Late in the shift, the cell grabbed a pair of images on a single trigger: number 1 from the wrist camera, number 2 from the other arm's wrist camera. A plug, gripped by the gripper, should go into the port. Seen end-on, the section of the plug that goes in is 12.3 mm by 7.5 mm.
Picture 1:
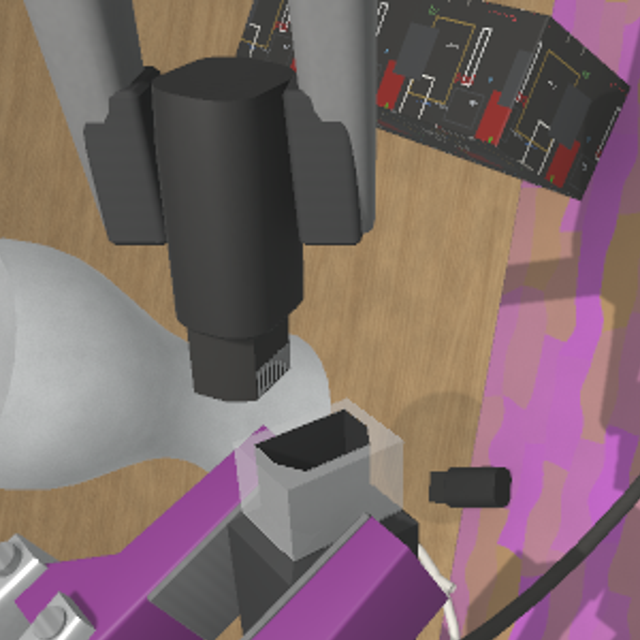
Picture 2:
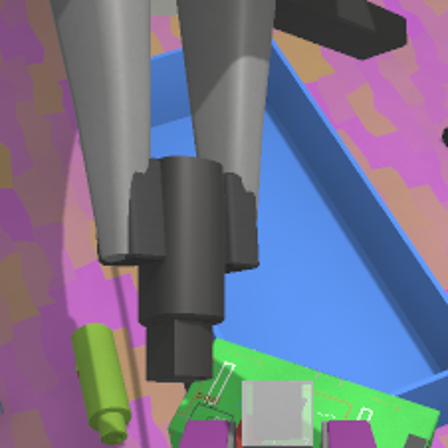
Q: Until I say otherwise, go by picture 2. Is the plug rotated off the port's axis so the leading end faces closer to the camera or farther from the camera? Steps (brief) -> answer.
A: Leading end at [180, 380]
30 mm back along its center line: [181, 198]
If it were straight, that would be at [180, 196]
The difference has a component of 1.5 px farther from the camera
At about 1.44 px/mm, that's 1.5 / 1.44 = 1.0 mm
Its rear end leans asin(1.0 / 30) = 2° that way, so its leading end points closer to the camera
Answer: closer
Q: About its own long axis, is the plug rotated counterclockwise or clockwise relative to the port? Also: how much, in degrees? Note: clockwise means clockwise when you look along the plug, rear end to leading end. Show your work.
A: Across its leading end, its midline runs from [159, 379] to [201, 381]
Matched to the port, that would run from [158, 380] to [203, 380]
So it's rolled about 30° counterclockwise
Answer: counterclockwise, 30°
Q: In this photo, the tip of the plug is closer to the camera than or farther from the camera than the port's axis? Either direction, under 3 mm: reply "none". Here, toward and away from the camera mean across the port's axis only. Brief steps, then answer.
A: Picture 2: leading end at [180, 380], port at [278, 382]
Picture 1: leading end at [247, 378], port at [319, 441]
Let g be the gap along the axis, d the offset away from picture 2's camera, and s the offset to the right in picture 2
s ≈ -16.0 mm
In picture 2 it looks 0.3 mm out along the axis: 1.0 g - 0.04 d = 0.3
In picture 1 it looks -8.4 mm across the axis (right is positive): 0.8 d + 0.59 s = -8.4
Solving: g = 0.4 mm, d = 1.3 mm
Answer: none
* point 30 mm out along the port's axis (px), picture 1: [305, 180]
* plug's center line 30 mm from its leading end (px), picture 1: [229, 125]
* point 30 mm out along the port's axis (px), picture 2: [278, 198]
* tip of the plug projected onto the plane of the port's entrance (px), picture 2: [180, 382]
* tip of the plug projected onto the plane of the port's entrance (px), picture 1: [247, 380]
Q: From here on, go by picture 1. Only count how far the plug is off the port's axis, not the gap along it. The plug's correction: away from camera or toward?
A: Toward the camera.
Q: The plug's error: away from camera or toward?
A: Away from the camera.
